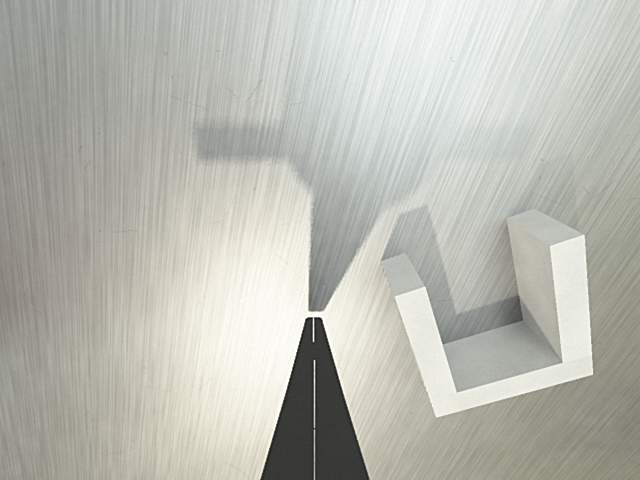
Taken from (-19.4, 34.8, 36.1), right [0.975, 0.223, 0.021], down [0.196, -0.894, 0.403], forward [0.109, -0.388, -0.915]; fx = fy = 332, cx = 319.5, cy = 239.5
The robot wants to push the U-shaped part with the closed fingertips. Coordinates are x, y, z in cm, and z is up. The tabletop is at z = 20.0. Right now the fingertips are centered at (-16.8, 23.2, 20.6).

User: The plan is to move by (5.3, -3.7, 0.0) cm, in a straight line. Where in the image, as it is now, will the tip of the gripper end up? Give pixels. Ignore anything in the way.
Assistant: (382, 382)

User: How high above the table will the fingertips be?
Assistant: 0.6 cm

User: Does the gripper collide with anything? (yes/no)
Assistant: no
